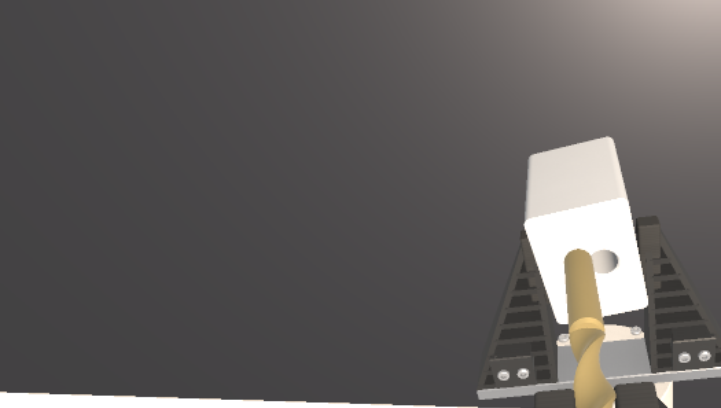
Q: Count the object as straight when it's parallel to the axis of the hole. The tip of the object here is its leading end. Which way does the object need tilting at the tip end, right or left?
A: Right
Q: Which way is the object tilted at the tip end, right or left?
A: Left
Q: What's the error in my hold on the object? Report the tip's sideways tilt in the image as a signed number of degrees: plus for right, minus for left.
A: -2°
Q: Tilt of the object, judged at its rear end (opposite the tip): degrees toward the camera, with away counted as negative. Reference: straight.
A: 10°
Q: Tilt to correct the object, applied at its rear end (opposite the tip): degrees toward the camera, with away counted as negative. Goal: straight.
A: -10°
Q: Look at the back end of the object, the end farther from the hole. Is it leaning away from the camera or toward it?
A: Toward it
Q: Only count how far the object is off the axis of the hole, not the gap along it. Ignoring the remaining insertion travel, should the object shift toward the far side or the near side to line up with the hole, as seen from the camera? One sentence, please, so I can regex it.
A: It should shift toward the far side.
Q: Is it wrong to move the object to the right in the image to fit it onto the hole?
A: No
